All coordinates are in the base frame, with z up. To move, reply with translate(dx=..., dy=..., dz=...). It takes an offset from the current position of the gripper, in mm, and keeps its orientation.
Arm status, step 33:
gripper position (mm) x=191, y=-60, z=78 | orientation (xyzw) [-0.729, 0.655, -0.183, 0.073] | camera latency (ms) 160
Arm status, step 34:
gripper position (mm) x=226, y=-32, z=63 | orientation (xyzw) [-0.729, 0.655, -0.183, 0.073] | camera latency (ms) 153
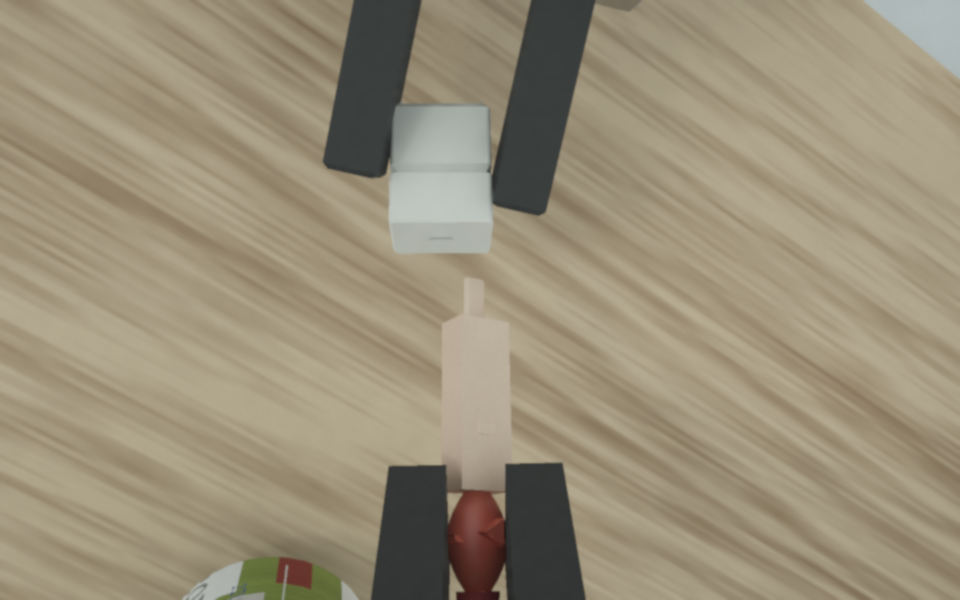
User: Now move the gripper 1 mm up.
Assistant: translate(dx=0, dy=0, dz=1)
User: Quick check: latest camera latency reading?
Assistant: 153 ms
